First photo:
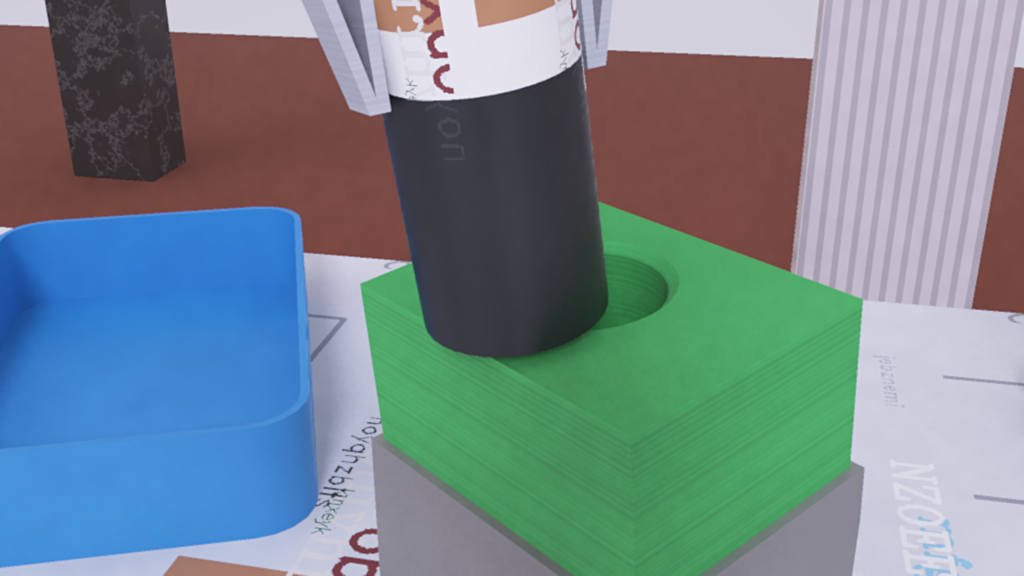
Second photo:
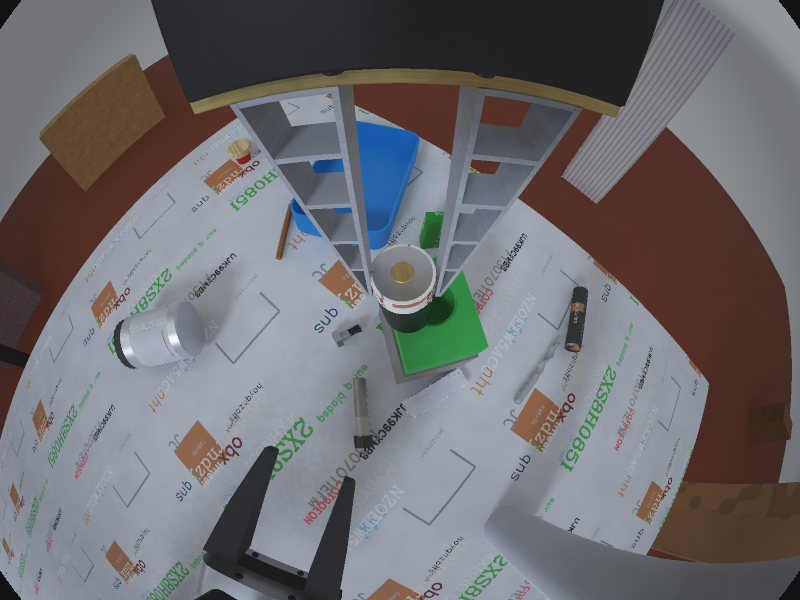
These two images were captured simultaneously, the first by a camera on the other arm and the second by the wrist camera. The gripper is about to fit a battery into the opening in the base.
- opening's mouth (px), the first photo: [578, 282]
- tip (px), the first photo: [516, 308]
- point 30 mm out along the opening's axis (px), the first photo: [570, 131]
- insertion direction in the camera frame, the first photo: [0.08, 0.89, 0.46]
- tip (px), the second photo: [407, 309]
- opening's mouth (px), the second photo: [431, 300]
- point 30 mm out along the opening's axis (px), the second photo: [436, 284]
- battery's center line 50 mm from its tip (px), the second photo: [403, 281]
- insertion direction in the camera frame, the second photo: [0.00, 0.32, 0.95]
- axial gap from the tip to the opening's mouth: 0.28 cm
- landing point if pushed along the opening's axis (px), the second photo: [407, 310]
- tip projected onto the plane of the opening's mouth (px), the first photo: [517, 322]
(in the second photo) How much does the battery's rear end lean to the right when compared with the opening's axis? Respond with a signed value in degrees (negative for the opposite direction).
-4
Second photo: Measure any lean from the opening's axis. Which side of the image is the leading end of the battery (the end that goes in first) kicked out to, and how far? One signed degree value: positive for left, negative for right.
-4°
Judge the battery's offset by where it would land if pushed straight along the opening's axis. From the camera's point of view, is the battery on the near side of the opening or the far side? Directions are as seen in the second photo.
The near side.
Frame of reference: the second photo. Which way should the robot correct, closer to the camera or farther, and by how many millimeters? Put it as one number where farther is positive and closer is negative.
+10.9 mm
